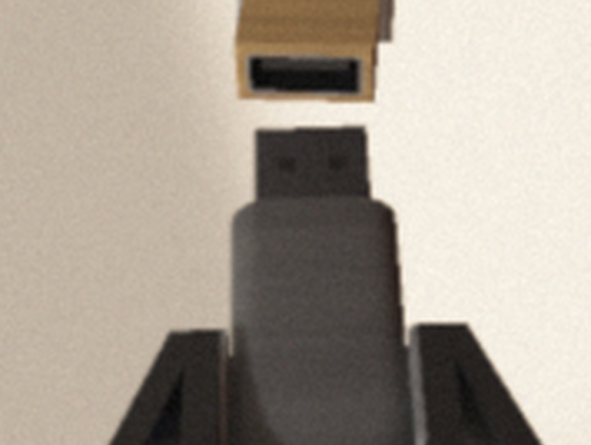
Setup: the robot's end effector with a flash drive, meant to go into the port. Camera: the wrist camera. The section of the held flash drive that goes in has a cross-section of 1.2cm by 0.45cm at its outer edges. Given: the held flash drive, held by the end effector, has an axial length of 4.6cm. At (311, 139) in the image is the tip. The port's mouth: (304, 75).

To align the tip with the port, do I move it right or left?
Left
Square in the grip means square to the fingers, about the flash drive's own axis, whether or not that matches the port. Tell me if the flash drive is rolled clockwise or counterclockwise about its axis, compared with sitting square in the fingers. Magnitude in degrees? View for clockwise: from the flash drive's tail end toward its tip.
0 deg
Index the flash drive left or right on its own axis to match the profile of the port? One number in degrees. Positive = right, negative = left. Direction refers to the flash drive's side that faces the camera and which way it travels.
0
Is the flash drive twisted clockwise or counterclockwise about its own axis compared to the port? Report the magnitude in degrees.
0 deg
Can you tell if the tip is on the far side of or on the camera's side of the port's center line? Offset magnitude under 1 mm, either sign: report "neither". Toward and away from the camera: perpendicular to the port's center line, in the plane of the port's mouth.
neither
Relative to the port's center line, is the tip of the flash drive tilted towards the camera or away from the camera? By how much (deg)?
5 deg towards
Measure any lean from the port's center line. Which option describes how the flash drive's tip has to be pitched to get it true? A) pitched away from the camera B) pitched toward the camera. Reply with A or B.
A
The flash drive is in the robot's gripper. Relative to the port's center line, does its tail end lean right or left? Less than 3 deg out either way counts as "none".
Right
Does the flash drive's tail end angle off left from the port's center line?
No
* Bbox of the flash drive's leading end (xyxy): [253, 122, 367, 156]
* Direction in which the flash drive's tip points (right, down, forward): [-0.03, -0.76, 0.64]
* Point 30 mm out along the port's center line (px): (282, 261)
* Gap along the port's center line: 10 mm
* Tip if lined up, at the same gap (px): (297, 134)
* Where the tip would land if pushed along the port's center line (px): (317, 80)
